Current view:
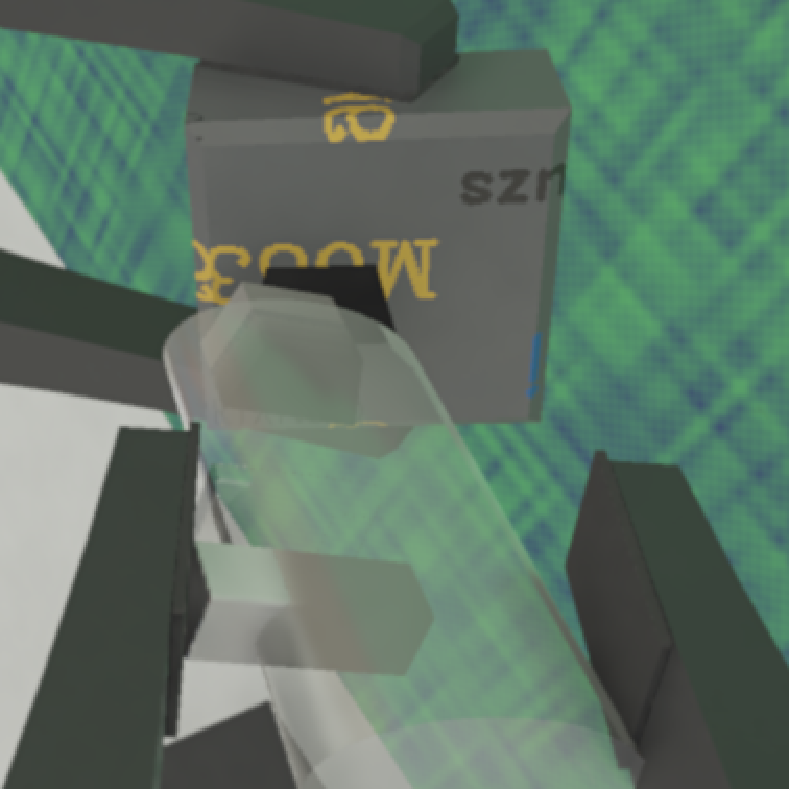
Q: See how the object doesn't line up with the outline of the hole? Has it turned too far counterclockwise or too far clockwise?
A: clockwise

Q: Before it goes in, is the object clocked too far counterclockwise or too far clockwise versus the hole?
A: clockwise

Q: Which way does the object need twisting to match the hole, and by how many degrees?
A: Counterclockwise, 20°

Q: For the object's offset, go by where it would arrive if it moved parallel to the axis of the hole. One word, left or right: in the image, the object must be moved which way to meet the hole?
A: right

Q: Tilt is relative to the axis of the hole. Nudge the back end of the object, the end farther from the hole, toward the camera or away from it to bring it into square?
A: Toward the camera

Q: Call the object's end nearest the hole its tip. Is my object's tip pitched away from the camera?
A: No.

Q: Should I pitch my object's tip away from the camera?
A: Yes.

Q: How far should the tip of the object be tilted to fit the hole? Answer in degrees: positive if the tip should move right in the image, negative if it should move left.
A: +14°
